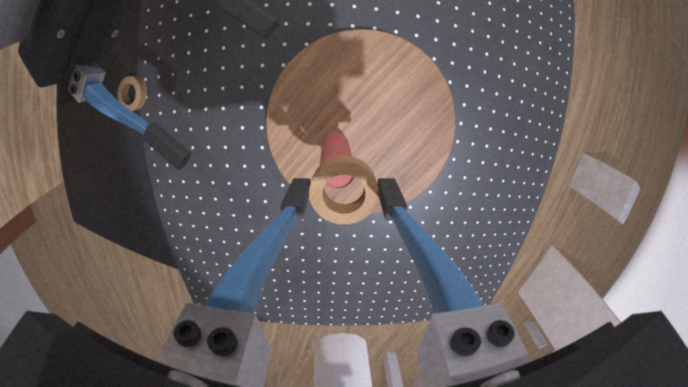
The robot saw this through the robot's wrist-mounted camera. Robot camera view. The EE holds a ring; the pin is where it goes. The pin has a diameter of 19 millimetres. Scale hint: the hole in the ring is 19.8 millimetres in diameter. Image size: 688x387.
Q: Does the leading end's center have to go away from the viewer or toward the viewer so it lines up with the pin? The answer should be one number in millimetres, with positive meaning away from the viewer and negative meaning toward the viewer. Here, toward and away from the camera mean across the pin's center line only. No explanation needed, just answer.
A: -4.8

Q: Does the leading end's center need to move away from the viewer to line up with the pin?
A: No
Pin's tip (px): (337, 173)
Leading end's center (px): (344, 186)
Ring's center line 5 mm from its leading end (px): (344, 190)
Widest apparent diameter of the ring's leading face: 64 px
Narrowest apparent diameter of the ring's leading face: 58 px
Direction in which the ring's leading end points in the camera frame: [0.00, -0.44, 0.90]
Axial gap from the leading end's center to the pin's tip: 6.3 mm
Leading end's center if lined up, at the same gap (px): (338, 177)
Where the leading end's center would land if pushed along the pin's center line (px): (343, 181)
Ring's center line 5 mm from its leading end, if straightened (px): (344, 190)
